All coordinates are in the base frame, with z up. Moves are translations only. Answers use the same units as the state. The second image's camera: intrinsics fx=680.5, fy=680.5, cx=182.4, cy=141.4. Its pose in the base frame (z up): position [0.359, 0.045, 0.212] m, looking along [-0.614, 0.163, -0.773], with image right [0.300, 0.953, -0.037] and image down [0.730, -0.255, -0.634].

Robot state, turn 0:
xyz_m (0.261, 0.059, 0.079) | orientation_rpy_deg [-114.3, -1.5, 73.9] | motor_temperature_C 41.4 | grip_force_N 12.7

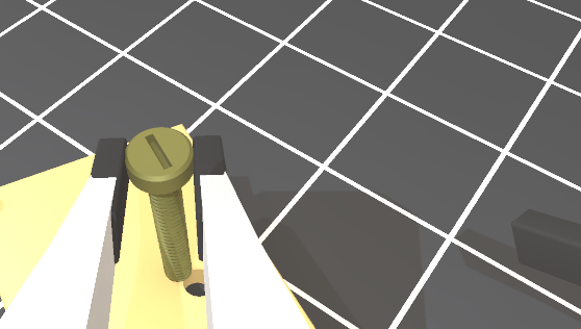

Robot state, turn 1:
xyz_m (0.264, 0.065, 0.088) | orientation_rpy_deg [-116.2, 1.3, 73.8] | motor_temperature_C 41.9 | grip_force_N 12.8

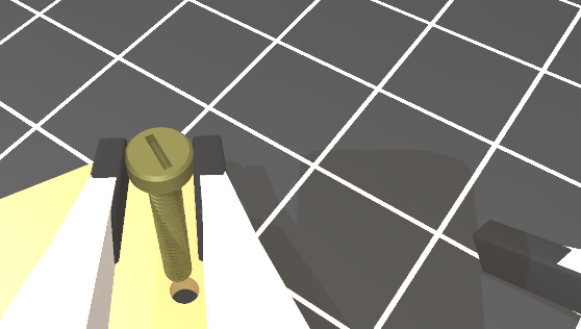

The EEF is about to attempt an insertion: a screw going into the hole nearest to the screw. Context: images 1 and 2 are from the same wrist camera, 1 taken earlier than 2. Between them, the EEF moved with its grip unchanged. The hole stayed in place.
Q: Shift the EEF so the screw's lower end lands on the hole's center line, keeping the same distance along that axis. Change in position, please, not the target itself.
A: (0.002, 0.001, 0.000)
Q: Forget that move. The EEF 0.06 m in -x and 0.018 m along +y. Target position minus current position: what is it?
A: (-0.060, 0.018, 0.000)
